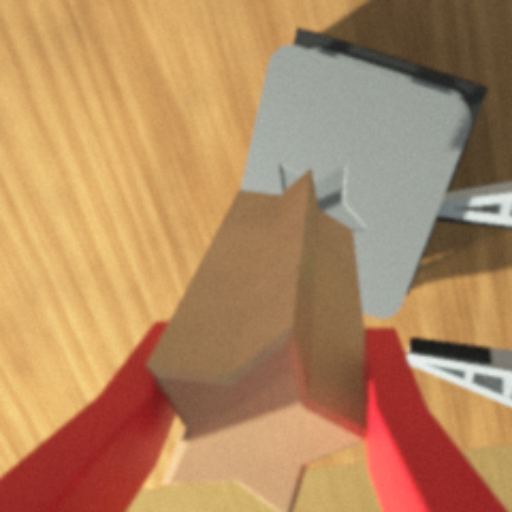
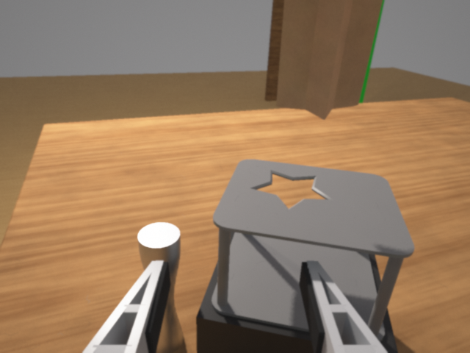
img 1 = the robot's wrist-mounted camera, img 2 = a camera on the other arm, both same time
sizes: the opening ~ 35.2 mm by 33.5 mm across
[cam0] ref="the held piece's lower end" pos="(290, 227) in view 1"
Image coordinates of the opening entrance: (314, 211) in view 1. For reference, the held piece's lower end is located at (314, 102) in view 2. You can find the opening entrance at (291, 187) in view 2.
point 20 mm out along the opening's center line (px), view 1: (302, 225)
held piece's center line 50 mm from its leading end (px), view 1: (278, 294)
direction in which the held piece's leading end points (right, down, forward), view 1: [0.04, -0.50, 0.86]
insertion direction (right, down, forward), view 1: [0.20, -0.45, 0.87]
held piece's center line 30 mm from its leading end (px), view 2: (325, 27)
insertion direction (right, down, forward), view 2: [-0.04, 0.89, 0.45]
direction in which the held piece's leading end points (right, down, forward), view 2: [0.00, 0.80, 0.60]
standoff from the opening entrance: 42 mm
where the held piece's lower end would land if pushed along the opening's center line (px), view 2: (301, 188)
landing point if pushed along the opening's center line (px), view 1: (317, 198)

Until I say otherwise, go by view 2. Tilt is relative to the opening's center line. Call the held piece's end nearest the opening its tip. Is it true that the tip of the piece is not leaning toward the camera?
Yes

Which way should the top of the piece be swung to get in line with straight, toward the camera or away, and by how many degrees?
Away from the camera, 10°

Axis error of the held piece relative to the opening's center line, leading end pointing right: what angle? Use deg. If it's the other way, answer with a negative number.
0

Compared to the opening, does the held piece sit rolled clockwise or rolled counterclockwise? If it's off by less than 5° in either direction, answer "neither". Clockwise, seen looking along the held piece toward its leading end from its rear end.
counterclockwise

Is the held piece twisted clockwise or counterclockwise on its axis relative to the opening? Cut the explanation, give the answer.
counterclockwise

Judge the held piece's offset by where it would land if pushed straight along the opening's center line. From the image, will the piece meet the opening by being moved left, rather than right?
Yes

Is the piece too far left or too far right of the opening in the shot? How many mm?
Right, 5 mm

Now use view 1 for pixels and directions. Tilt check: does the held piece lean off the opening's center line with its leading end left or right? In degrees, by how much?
left, 10°
